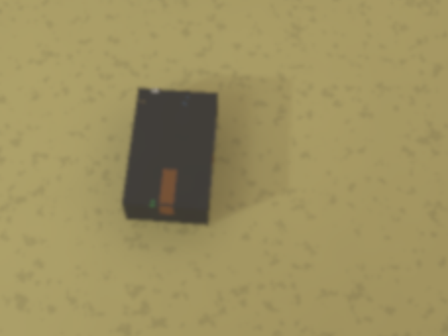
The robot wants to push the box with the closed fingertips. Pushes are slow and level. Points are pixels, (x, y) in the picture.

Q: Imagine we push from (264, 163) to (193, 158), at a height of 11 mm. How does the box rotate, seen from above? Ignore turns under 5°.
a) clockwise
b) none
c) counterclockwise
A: b
